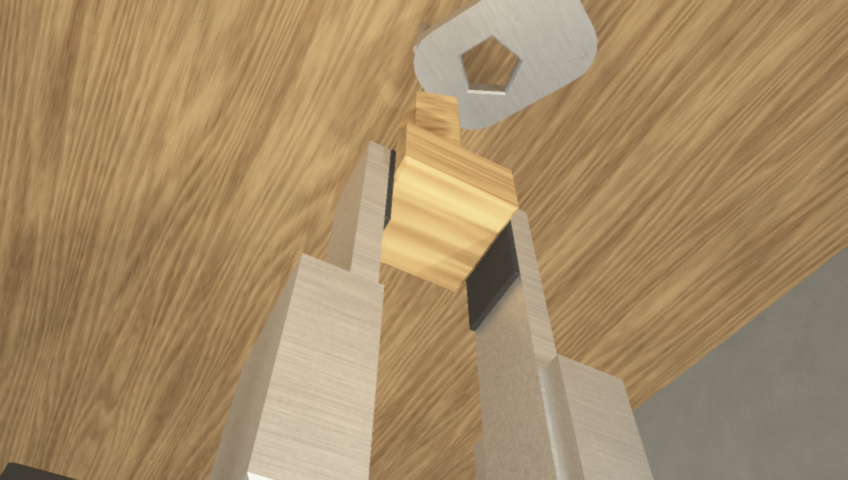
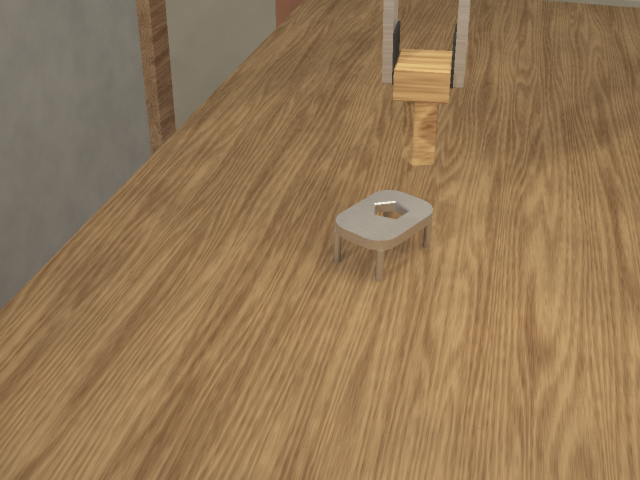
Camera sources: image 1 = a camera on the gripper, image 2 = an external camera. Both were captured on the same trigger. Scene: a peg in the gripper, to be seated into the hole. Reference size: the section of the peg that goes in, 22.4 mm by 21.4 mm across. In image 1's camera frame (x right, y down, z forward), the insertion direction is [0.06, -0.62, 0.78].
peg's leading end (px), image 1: (431, 119)
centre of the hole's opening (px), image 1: (489, 68)
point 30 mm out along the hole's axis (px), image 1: (490, 104)
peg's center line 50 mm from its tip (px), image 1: (432, 197)
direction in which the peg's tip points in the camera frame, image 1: [0.00, -0.59, 0.81]
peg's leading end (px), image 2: (419, 157)
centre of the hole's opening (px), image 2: (390, 209)
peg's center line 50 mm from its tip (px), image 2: (423, 85)
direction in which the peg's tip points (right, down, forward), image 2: [0.03, 0.83, 0.56]
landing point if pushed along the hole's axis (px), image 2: (415, 202)
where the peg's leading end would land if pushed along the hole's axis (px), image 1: (436, 78)

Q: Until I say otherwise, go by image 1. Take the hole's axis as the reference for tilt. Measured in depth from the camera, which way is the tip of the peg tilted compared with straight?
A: Away from the camera

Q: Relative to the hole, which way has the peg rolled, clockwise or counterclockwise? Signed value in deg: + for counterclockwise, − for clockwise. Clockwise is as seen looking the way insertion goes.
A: 29

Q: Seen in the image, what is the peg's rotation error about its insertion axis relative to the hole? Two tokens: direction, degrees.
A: anticlockwise 29

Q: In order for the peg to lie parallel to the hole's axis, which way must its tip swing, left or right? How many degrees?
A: right, 3°

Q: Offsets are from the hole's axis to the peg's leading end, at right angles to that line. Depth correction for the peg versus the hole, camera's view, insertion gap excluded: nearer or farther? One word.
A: nearer

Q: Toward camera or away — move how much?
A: 4.7 mm toward the camera.

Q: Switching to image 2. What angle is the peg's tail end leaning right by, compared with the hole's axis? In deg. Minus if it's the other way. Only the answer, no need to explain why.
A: -2

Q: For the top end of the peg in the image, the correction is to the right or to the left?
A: right
